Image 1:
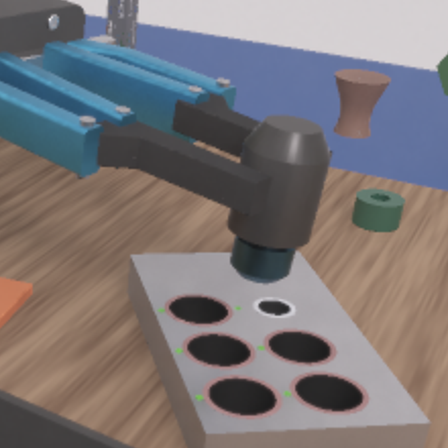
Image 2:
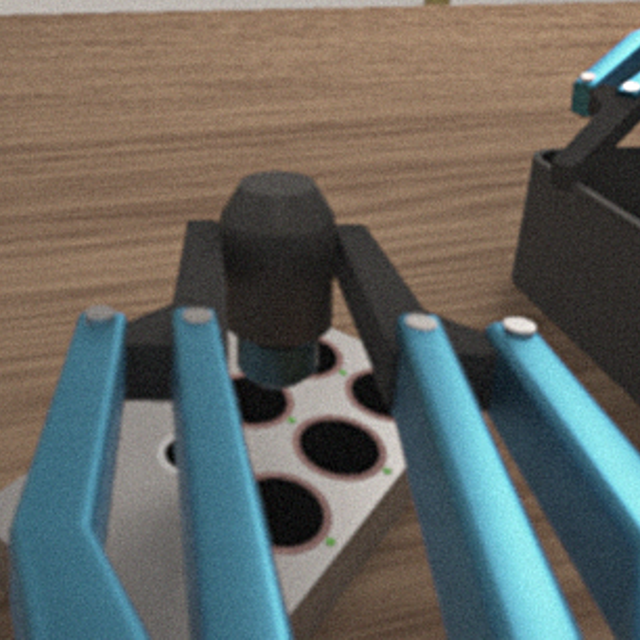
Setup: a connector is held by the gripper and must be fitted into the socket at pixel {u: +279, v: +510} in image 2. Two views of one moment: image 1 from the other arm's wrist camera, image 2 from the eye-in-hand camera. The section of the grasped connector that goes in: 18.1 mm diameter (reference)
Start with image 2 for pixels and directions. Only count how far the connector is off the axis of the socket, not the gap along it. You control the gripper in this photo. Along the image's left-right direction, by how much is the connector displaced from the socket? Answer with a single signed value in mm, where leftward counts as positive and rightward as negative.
+2.8 mm
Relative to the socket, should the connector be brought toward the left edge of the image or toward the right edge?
It should be brought toward the right edge.
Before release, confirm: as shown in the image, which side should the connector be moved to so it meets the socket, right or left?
Right
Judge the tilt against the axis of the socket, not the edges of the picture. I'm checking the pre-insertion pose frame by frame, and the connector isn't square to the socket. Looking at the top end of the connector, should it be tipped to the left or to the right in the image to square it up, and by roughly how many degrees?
To the right, about 3°
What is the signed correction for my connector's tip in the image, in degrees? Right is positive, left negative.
-3°
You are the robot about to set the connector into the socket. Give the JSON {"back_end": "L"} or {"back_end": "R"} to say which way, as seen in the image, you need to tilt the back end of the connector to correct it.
{"back_end": "R"}
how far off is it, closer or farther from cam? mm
farther, 19.4 mm
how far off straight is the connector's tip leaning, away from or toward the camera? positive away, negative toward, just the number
-3°
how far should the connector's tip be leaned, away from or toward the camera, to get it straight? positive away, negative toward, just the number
+3°
